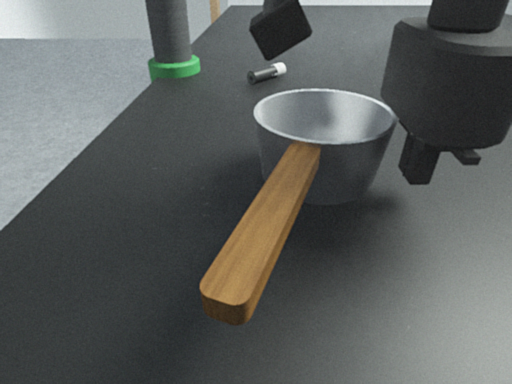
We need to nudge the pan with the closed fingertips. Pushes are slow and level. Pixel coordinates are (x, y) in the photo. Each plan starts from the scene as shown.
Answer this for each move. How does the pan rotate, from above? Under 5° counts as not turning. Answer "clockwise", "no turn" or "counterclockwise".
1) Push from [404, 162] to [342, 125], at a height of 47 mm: counterclockwise
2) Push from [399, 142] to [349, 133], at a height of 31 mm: counterclockwise
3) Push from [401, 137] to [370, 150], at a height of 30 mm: clockwise
